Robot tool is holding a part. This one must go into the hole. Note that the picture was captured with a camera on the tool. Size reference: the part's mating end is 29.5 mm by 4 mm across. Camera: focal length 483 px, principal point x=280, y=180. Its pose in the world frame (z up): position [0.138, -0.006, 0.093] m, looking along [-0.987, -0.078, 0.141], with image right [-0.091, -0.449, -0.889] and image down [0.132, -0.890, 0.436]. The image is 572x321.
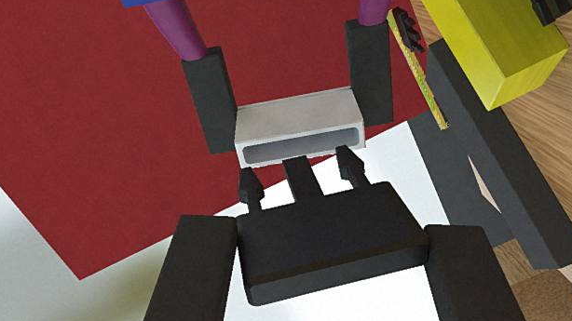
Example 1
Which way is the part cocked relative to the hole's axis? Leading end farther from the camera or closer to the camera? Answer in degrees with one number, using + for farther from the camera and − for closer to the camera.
1
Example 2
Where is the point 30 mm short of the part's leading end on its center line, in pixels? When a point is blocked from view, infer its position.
x=326, y=240
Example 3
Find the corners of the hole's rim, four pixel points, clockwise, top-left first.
x=241, y=147, x=358, y=126, x=360, y=144, x=245, y=164
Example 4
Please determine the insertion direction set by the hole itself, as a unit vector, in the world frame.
[-0.89, 0.44, -0.09]
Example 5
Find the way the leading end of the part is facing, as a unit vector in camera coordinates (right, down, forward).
[-0.18, -0.52, 0.84]
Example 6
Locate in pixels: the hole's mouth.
x=300, y=146
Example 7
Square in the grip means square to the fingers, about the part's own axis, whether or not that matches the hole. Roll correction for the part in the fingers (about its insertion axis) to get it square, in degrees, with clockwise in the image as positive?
10°
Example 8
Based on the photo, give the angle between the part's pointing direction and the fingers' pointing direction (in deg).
13°
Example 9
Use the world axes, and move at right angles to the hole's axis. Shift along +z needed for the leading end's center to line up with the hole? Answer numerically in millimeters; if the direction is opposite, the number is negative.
-1.2
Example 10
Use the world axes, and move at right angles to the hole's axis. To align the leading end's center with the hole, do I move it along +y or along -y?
-y
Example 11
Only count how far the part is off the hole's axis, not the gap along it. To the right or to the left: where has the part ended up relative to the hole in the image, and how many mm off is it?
To the left, 2.1 mm
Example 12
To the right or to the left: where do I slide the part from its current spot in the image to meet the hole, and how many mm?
To the right, 2.1 mm
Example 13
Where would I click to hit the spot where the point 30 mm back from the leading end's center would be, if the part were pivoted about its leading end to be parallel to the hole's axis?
x=303, y=245
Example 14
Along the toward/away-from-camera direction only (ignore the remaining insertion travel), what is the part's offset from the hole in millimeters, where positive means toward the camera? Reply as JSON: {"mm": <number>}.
{"mm": 2.3}
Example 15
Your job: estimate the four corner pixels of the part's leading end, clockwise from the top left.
x=239, y=168, x=346, y=144, x=348, y=158, x=242, y=182
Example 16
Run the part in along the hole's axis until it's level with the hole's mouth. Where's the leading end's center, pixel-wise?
x=292, y=139
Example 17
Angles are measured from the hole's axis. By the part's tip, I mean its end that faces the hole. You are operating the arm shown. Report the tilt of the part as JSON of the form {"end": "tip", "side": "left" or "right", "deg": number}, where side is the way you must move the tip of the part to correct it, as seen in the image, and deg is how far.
{"end": "tip", "side": "right", "deg": 9}
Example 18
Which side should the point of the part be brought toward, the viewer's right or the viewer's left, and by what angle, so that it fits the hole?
The viewer's right, 9°
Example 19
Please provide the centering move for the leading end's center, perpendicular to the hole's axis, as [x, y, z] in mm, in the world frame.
[-1.1, -2.6, -1.2]
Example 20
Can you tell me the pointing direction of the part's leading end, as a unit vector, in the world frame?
[-0.88, 0.48, 0.05]
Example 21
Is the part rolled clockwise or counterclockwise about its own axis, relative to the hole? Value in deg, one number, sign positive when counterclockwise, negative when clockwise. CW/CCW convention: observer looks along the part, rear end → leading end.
-2
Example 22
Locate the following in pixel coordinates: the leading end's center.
x=294, y=163
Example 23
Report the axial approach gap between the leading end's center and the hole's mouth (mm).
12.1 mm
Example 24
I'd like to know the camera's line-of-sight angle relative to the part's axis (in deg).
32°
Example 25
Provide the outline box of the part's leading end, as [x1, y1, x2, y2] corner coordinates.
[239, 144, 348, 182]
